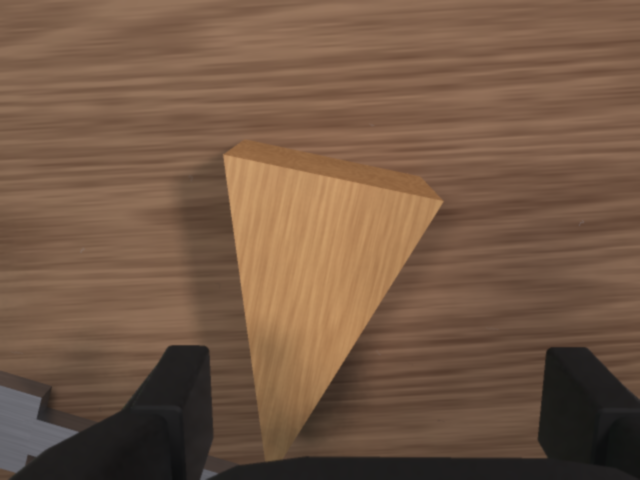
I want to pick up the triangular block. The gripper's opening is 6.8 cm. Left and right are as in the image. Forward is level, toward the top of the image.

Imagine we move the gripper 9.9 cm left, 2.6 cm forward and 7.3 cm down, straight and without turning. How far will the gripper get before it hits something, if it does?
About 8.1 cm
